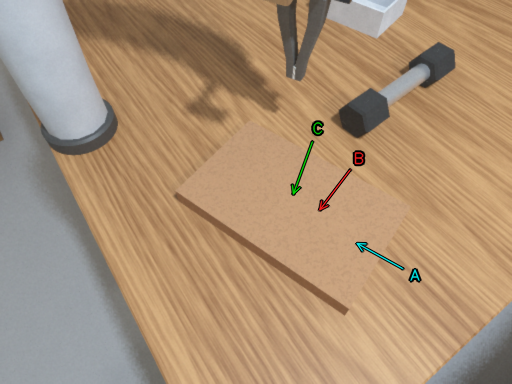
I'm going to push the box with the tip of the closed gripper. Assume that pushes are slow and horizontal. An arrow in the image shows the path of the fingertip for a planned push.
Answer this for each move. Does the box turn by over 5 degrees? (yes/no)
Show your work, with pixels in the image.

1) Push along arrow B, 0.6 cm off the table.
Center of mass: (290, 203)
Path: (350, 169) to (319, 209)
Looking along the push, its line passes 2.9 cm left of the center of mass.
Pushing on the left turns it clockwise.
Answer: yes
